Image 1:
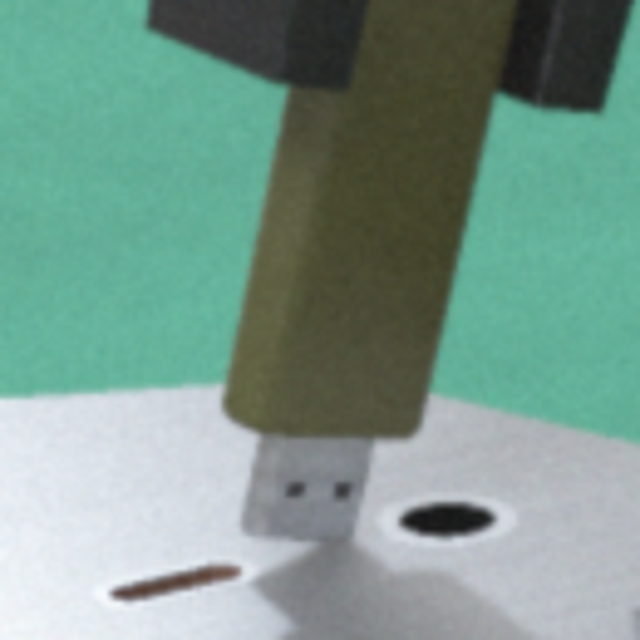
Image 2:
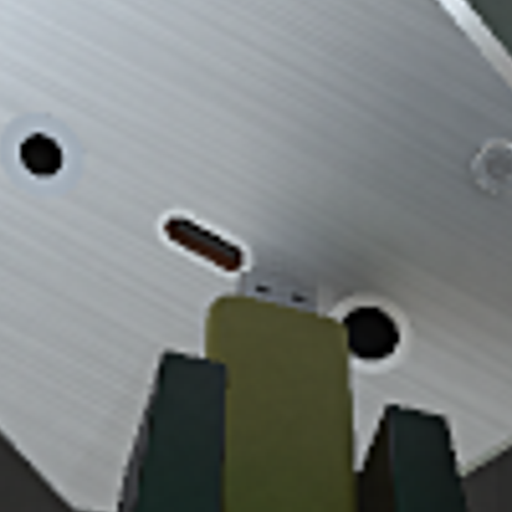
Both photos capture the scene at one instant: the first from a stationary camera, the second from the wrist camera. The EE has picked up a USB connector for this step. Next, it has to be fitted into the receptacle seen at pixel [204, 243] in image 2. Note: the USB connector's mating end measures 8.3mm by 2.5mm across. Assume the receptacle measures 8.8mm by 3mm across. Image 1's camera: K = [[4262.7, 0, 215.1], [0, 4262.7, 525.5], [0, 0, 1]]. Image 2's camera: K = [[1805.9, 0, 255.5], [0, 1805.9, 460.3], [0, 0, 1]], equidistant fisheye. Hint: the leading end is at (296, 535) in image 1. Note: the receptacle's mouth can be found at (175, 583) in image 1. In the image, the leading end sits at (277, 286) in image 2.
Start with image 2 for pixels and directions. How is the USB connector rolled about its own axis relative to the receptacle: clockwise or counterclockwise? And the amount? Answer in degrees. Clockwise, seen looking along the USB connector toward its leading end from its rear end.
Counterclockwise, 8°

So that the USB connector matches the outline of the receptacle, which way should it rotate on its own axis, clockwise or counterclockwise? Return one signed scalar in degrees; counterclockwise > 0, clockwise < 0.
-8

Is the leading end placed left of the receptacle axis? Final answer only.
No

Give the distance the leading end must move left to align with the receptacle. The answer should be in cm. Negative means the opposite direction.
0.8

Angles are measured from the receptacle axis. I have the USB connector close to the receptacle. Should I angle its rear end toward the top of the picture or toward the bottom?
Top

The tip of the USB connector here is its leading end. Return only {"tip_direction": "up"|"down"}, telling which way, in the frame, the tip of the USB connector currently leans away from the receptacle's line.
{"tip_direction": "up"}

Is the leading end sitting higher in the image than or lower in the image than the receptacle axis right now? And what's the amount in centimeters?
Lower, 0.3 cm

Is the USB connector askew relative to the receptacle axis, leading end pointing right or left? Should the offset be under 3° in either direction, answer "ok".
Left

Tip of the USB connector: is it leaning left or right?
Left.
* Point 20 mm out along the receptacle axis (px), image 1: (158, 270)
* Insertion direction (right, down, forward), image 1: [0.05, 0.93, 0.37]
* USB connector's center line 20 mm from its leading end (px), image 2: (277, 404)
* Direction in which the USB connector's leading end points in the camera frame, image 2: [0.01, -0.62, 0.79]
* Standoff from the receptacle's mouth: 0.1 cm
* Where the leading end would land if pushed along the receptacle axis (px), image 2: (279, 281)
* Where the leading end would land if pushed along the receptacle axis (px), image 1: (297, 553)
